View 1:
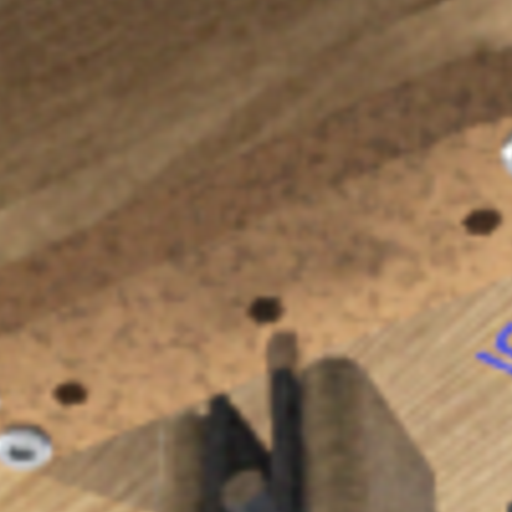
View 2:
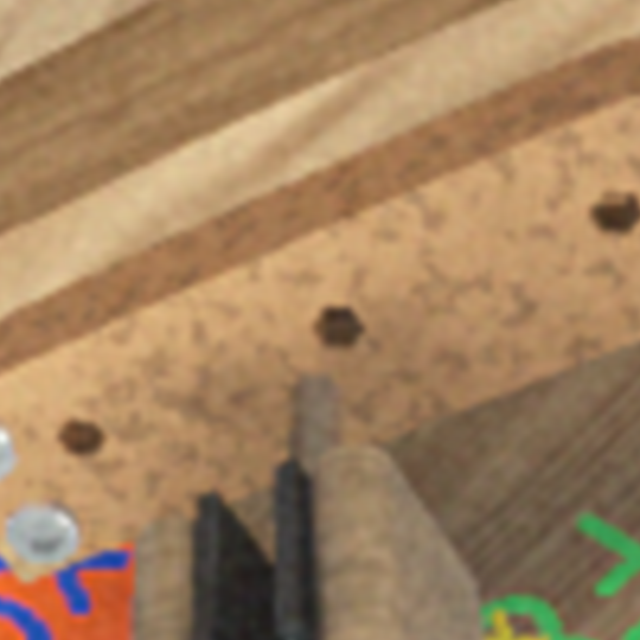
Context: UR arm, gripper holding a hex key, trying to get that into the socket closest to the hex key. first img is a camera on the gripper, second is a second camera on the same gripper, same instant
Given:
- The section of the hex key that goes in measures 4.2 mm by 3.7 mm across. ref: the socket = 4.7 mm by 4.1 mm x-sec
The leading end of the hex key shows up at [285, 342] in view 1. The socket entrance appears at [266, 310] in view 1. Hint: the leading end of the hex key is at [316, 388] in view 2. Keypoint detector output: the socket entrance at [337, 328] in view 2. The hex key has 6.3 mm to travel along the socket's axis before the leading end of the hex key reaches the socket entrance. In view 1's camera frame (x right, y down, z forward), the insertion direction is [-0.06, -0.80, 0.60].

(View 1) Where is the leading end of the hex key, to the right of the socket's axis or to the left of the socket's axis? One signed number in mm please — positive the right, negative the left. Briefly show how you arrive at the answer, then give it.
Tip at [285, 342], socket at [266, 310]
Gap along the axis ≈ 6.3 mm
Pushed straight in, it lands at [280, 298]
Its miss has a component of 15.8 px to the right
Scale that way ≈ 9.3 px/mm
Offset = 15.8 / 9.3 = 1.7 mm
=> +1.7
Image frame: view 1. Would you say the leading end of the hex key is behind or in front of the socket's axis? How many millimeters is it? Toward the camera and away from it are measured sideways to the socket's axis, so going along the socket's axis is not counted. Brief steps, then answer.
View 1: tip at [285, 342], socket at [266, 310]
View 2: tip at [316, 388], socket at [337, 328]
Let g be the gap along the axis, d the offset away from view 1's camera, and s the offset to the right in view 1
s ≈ 1.7 mm
In view 1 it looks 3.4 mm out along the axis: 0.73 g + 0.69 d - 0.01 s = 3.4
In view 2 it looks 5.0 mm out along the axis: 0.54 g - 0.84 d + 0.06 s = 5.0
Solving: g = 6.3 mm, d = -1.8 mm
=> in front, 1.8 mm
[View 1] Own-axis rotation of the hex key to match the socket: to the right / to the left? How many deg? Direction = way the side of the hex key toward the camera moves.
Unclear from this view: probably between 28 deg left and 8 deg right. I'd look again from closer, or from another side.
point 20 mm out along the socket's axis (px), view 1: [279, 456]
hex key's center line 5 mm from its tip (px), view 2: [316, 432]
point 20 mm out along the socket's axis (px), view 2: [333, 471]
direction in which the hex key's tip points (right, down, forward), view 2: [0.04, -0.79, 0.62]
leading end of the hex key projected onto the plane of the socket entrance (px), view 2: [318, 345]
